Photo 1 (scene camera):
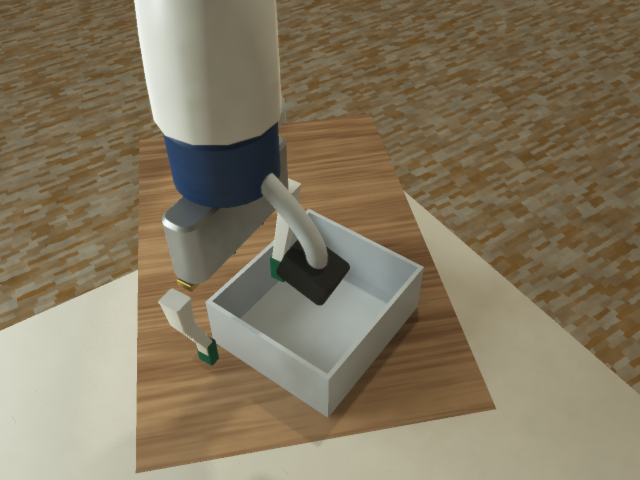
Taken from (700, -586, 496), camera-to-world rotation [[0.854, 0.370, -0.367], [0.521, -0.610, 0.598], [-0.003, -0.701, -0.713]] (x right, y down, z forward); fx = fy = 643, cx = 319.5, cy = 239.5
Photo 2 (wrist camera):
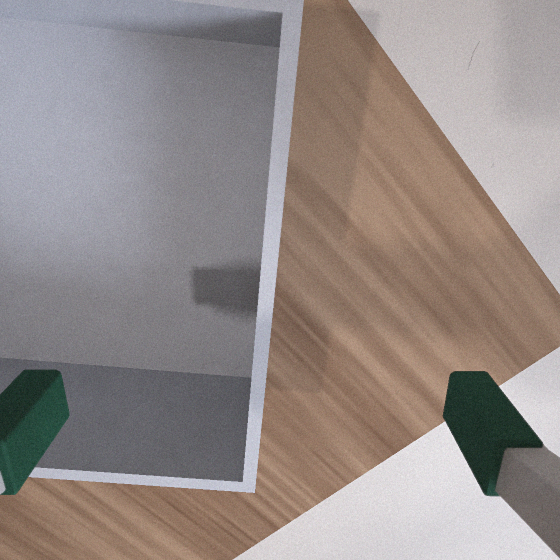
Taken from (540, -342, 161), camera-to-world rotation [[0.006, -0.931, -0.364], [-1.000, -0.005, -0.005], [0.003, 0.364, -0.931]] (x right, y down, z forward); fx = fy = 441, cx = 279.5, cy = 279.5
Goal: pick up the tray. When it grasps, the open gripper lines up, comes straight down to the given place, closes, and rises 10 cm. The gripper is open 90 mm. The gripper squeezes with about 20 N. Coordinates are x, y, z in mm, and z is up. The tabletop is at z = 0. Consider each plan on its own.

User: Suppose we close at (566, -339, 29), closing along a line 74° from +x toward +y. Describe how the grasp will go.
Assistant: It slips out as the fingers close.

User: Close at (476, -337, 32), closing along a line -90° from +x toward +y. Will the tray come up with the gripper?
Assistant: Yes.

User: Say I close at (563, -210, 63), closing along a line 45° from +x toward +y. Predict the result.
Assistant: The fingers miss it, and close on air.

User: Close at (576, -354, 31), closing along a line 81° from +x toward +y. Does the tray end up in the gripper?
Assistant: No.

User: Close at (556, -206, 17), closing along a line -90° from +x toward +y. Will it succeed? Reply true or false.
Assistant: true

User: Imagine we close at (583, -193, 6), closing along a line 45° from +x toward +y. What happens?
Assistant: It's held firmly, and lifts cleanly.
